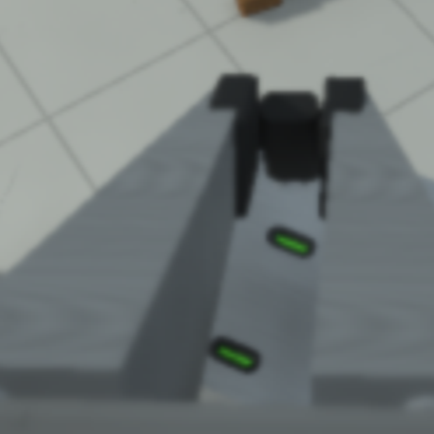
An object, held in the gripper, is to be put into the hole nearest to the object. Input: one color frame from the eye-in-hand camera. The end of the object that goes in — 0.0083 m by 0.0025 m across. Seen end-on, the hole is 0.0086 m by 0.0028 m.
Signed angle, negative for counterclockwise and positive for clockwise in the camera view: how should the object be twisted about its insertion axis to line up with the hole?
22°

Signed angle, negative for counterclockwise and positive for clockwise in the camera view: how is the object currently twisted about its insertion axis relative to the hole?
-22°

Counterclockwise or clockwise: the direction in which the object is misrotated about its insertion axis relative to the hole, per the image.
counterclockwise

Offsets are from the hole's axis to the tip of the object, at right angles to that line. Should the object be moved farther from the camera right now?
No

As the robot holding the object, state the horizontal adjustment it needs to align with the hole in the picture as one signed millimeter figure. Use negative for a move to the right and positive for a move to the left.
+1.4 mm
